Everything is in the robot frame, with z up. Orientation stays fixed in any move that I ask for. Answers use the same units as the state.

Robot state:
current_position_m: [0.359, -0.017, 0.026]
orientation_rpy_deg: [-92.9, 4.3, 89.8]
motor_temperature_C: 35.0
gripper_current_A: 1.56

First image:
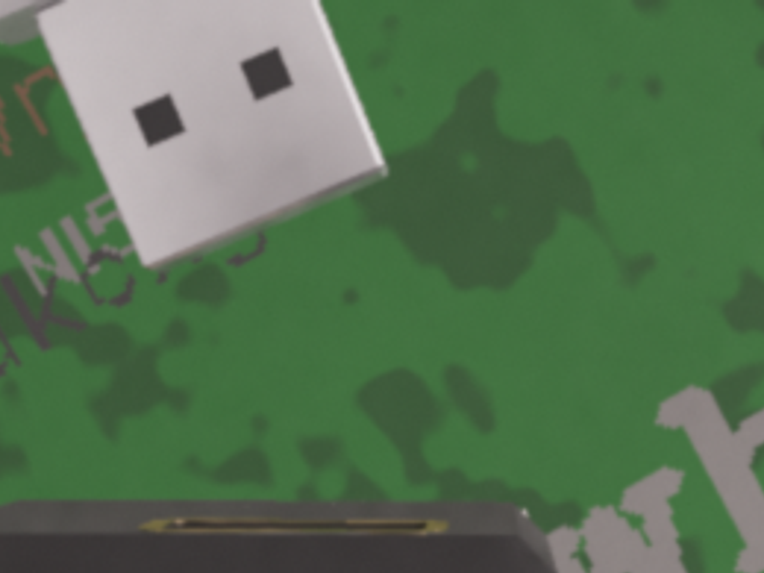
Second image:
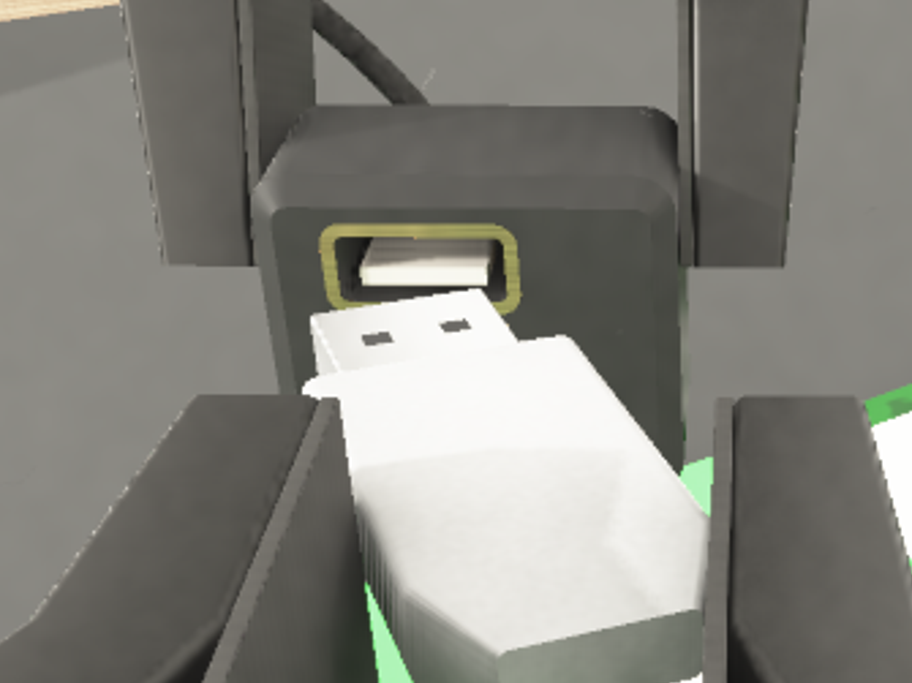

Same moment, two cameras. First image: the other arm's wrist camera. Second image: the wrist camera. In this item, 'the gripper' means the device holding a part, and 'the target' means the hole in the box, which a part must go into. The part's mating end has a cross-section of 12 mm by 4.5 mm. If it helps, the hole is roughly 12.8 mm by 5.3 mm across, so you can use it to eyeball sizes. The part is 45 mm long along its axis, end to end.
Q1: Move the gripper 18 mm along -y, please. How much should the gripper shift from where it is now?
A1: [0.000, -0.018, 0.000]
